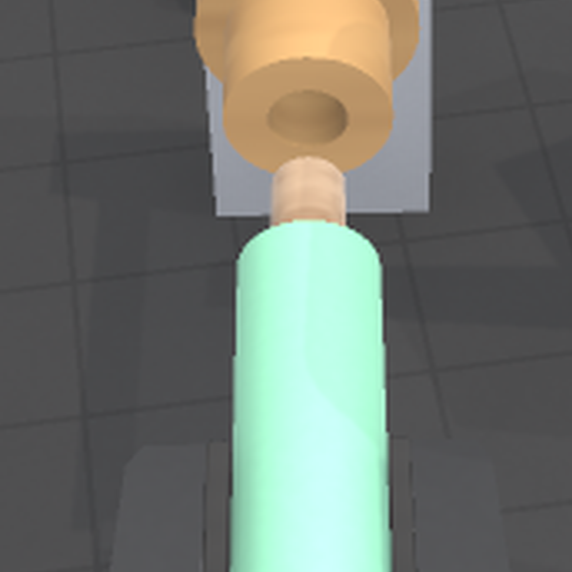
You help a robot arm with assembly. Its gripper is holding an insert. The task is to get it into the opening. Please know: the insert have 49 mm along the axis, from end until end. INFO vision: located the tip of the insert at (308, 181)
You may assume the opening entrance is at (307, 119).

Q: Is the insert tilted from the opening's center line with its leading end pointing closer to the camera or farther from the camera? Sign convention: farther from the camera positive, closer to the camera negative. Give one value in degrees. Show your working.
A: Leading end at (308, 181)
20 mm back along its center line: (310, 447)
If it were straight, that would be at (310, 447)
The difference has a component of 0.0 px farther from the camera
At about 11.22 px/mm, that's 0.0 / 11.22 = 0.0 mm
Its tail end leans asin(0.0 / 20) = 0° that way
=> 0
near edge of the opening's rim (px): (307, 90)
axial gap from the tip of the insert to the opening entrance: 5.3 mm
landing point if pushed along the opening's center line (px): (307, 119)
